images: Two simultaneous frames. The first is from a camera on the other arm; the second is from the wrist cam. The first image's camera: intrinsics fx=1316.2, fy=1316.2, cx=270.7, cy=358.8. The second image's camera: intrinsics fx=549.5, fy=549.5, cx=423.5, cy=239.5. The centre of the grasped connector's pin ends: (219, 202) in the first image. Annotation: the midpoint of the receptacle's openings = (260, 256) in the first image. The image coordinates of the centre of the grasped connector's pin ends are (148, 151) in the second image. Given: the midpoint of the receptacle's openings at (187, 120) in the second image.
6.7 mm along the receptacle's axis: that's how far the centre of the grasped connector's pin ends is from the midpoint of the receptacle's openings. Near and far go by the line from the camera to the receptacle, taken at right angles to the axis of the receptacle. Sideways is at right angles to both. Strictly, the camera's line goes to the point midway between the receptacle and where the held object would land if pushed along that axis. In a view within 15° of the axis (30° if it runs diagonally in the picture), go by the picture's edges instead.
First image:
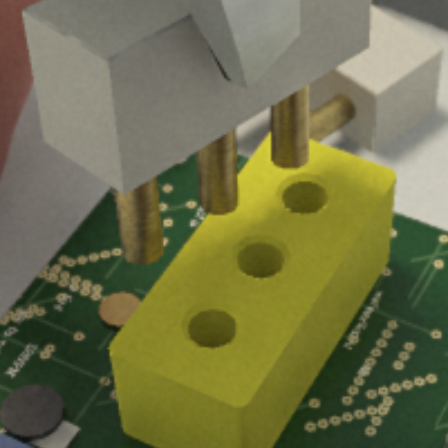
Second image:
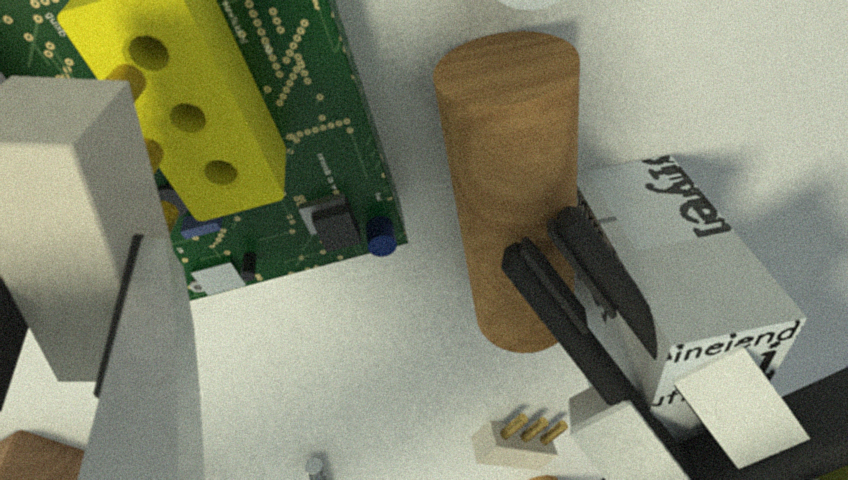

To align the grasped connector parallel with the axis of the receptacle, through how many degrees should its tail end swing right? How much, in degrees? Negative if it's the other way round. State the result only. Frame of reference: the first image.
0
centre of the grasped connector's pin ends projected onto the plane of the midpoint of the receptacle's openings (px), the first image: (221, 240)

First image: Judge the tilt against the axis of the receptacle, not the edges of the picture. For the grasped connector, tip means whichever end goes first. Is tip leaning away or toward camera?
toward

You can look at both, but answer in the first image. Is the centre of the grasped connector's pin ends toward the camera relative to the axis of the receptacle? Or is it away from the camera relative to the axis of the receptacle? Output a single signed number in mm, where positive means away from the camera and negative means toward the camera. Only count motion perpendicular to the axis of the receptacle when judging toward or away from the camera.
3
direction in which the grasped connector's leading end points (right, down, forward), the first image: [0.01, 0.69, 0.72]

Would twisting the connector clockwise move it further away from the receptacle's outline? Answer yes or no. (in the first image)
Yes

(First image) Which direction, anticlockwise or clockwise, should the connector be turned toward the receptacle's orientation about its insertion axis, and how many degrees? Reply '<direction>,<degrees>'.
anticlockwise,17
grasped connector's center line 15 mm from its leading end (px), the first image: (213, 96)
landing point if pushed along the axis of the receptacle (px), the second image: (156, 128)

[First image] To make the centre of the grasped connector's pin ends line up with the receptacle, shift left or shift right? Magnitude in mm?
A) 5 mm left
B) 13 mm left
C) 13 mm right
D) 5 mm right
D

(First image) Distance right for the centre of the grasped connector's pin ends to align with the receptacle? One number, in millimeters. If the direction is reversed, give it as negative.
5
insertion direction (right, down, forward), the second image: [-0.15, -0.68, 0.72]
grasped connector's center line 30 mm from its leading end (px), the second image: (68, 276)

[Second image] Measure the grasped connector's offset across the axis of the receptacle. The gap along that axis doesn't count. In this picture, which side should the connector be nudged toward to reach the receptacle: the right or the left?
It should be nudged toward the right.

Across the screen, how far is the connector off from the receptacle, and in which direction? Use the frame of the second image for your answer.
4 mm to the left
